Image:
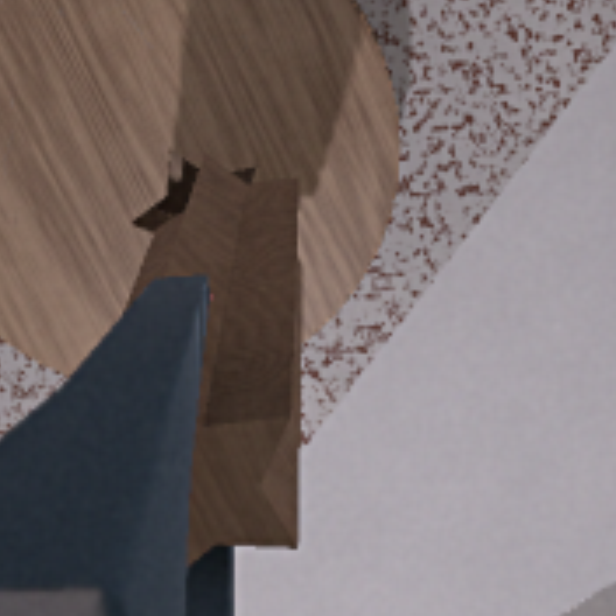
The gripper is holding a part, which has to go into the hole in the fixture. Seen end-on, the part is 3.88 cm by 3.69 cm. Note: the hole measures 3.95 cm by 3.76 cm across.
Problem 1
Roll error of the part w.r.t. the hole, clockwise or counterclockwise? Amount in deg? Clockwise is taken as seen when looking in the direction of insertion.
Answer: clockwise, 4°

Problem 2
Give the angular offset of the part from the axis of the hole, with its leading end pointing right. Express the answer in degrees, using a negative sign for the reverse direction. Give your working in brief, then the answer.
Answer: Leading end at [235, 225]
50 mm back along its center line: [220, 303]
If it were straight, that would be at [208, 279]
The difference has a component of 11.1 px right
At about 4.75 px/mm, that's 11.1 / 4.75 = 2.3 mm
Its back end leans asin(2.3 / 50) = 3° that way, so its leading end points left
Answer: -3

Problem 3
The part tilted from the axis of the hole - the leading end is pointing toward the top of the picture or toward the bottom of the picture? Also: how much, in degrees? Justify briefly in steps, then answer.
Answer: Leading end at [235, 225]
50 mm back along its center line: [220, 303]
If it were straight, that would be at [208, 279]
The difference has a component of 24.7 px toward the bottom of the picture
At about 4.6 px/mm, that's 24.7 / 4.6 = 5.4 mm
Its back end leans asin(5.4 / 50) = 6° that way, so its leading end points toward the top of the picture
Answer: up, 6°

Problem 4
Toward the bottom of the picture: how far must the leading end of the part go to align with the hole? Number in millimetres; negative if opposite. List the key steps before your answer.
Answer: Leading end at [235, 225], hole at [202, 215]
Gap along the axis ≈ 27.8 mm
Pushed straight in, it lands at [247, 202]
Its miss has a component of 13.3 px toward the top of the picture
Scale that way ≈ 3.52 px/mm
Offset = 13.3 / 3.52 = 3.8 mm
Answer: 3.8
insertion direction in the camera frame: [0.05, -0.39, 0.92]
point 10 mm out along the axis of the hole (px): [196, 223]
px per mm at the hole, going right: 3.6
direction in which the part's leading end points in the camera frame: [0.00, -0.48, 0.88]
